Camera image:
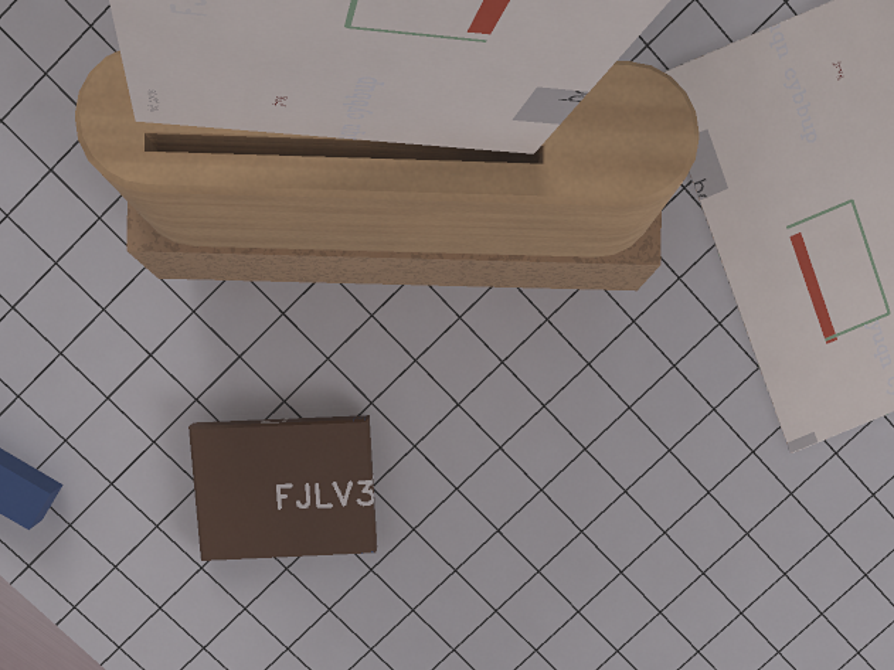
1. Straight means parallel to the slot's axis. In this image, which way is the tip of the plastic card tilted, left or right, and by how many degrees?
Left, 9 degrees
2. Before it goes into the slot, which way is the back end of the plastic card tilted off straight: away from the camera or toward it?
The back end is tilted 3° toward the camera.
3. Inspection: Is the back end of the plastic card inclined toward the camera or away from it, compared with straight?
The back end is inclined 3° toward the camera.
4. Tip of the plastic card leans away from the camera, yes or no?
Yes
